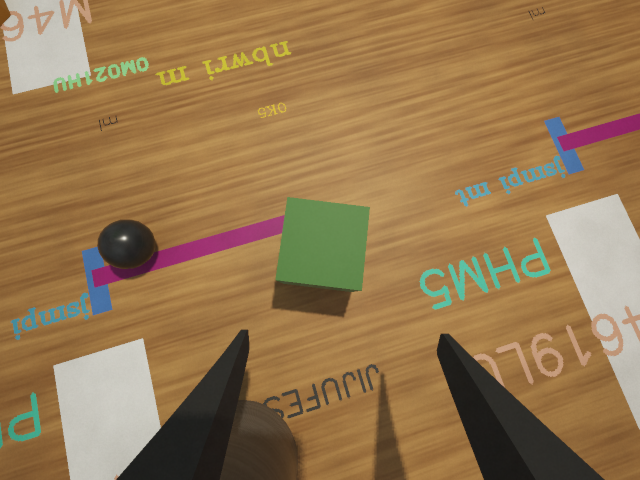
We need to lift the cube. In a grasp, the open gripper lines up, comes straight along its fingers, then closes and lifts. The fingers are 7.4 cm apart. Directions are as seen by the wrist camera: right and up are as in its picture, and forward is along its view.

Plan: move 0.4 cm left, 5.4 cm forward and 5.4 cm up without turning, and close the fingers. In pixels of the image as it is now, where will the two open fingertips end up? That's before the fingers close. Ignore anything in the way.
(263, 212) and (394, 215)

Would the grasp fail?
No

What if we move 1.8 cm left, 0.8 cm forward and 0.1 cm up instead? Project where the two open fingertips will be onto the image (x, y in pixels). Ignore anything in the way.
(210, 329) and (388, 332)

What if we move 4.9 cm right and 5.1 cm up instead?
(376, 206) and (564, 211)
